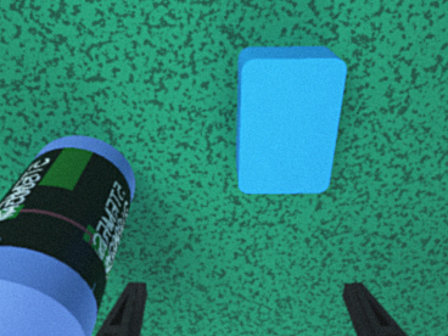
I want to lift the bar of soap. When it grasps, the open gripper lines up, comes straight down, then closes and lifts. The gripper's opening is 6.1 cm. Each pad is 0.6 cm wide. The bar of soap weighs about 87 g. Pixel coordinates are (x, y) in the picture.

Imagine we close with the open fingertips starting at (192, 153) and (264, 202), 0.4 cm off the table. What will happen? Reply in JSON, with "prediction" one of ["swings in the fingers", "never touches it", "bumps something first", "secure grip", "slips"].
{"prediction": "never touches it"}
